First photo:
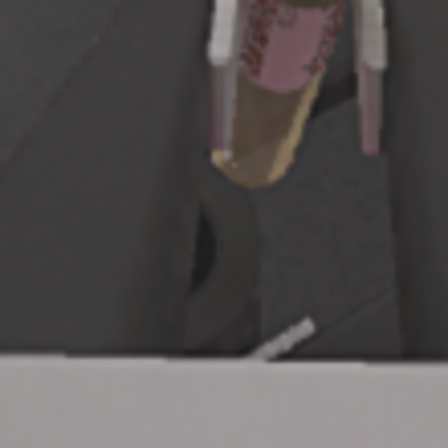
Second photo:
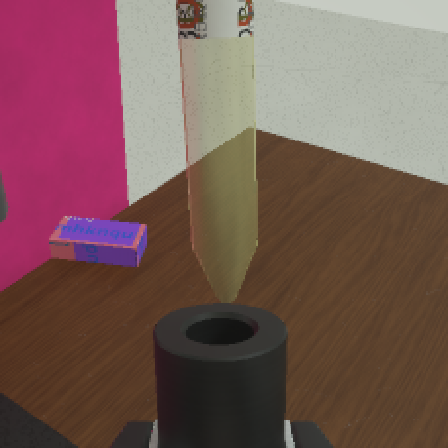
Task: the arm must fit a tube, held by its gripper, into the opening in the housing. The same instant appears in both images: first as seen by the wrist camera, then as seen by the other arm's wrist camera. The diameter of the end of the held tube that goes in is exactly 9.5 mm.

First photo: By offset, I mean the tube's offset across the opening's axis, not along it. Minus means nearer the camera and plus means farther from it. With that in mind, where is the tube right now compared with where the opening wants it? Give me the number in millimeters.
+6.1 mm

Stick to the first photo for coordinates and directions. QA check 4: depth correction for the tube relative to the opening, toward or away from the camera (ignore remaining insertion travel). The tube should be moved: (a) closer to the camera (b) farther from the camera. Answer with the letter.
a

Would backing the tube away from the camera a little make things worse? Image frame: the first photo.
Yes

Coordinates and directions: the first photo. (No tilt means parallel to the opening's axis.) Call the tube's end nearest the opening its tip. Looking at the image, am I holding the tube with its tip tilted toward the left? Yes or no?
Yes

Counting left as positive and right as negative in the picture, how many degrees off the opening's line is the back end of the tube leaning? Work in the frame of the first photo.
-4°

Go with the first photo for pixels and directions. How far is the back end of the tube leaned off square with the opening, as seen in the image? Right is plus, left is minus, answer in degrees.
4°

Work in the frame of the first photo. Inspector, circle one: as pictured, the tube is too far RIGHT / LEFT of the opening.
Right
